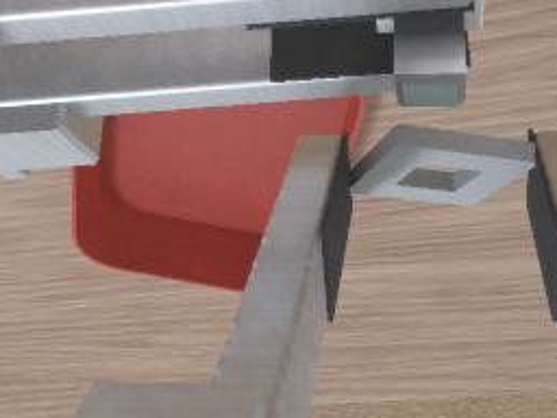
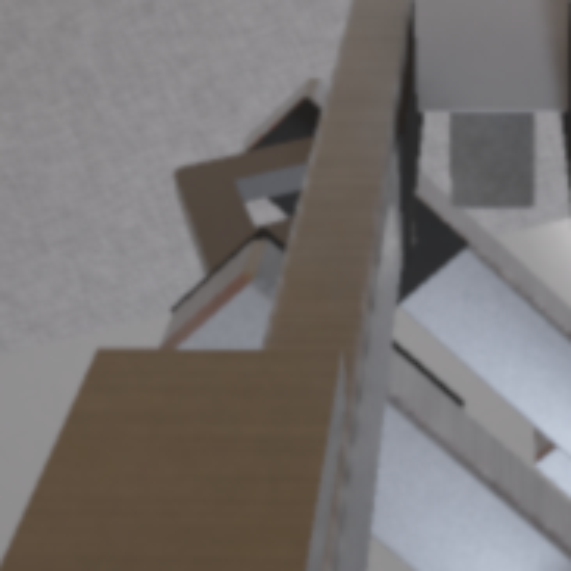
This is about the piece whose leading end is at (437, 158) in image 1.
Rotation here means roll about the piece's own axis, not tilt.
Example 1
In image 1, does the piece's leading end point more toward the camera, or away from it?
Away

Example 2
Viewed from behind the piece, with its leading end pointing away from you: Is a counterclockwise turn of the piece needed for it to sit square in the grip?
Yes

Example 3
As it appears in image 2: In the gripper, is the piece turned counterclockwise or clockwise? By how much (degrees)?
Counterclockwise, 25°

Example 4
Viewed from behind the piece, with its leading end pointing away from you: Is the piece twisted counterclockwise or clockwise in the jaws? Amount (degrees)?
Clockwise, 25°
